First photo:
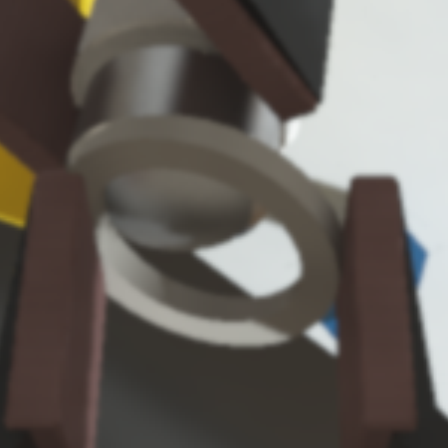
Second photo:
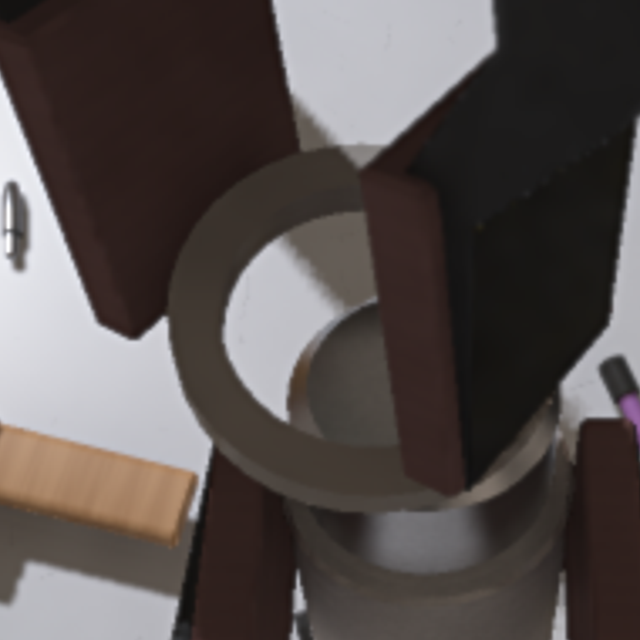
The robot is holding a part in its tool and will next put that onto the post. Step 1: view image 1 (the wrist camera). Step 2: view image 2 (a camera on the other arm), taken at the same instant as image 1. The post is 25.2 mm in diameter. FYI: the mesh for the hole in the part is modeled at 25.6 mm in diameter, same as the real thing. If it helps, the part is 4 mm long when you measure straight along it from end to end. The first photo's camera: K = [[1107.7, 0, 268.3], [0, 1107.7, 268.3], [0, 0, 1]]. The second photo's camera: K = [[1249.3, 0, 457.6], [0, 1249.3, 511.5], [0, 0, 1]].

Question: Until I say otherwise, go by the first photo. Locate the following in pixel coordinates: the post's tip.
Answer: (166, 200)
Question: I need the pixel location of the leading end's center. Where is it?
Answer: (205, 225)
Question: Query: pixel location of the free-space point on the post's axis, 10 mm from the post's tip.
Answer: (152, 268)
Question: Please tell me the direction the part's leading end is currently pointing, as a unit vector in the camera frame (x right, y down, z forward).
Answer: [0.28, -0.73, 0.62]
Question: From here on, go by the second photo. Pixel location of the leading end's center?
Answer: (369, 333)
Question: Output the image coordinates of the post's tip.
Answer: (423, 381)
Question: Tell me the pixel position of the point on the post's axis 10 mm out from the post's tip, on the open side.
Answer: (420, 308)
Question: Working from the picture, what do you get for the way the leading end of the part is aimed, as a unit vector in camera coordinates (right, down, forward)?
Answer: [-0.09, 0.36, 0.93]
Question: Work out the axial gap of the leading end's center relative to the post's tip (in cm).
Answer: 0.4
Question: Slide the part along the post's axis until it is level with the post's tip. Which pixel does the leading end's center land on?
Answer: (372, 358)
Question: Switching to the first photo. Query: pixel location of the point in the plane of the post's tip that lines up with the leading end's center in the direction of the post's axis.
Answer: (210, 202)
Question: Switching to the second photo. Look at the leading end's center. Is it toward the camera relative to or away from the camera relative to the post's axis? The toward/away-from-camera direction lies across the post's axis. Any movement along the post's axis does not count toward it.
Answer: away
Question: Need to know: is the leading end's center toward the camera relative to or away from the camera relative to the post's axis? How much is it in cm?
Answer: 0.3 cm away
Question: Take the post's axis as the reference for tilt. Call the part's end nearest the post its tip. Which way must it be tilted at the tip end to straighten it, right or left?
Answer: right
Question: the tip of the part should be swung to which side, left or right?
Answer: right
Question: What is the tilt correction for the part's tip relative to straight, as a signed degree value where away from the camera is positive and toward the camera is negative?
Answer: -10.8°
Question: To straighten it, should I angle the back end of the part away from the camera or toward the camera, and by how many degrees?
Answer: Away from the camera, 10.8 degrees
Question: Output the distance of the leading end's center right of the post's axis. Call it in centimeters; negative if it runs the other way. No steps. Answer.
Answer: -0.5
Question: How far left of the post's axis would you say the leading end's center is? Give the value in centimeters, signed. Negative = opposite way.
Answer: 0.5
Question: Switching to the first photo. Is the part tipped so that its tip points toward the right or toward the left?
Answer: Its tip points toward the right.
